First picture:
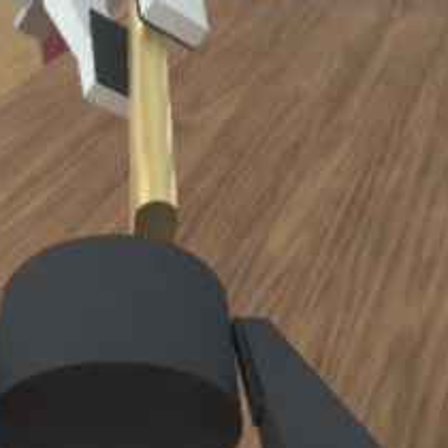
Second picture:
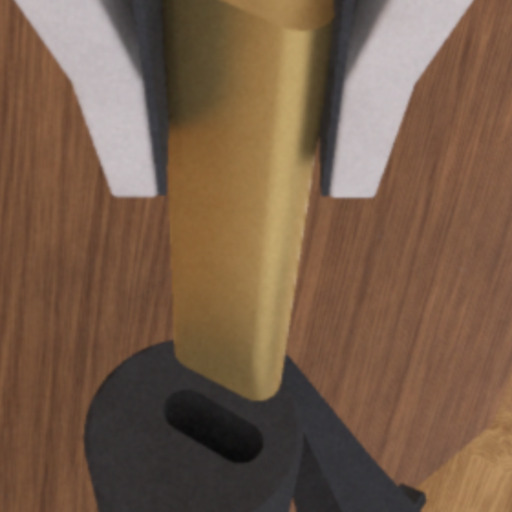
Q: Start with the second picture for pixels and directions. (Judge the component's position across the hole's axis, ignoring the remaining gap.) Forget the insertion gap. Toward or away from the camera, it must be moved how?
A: Toward the camera
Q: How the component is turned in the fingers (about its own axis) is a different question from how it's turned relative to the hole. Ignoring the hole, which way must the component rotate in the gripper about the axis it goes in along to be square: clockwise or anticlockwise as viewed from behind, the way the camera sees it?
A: anticlockwise
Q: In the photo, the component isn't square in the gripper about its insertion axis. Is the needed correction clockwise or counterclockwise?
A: Counterclockwise
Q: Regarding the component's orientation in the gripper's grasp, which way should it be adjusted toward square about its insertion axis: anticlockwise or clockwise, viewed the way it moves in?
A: Anticlockwise
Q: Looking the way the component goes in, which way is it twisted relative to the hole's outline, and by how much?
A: Counterclockwise, 3°
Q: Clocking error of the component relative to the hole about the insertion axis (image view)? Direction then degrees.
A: CCW 3 deg
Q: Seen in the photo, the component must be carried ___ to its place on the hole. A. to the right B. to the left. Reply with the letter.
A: B
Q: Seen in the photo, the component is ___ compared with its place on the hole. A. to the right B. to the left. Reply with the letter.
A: A
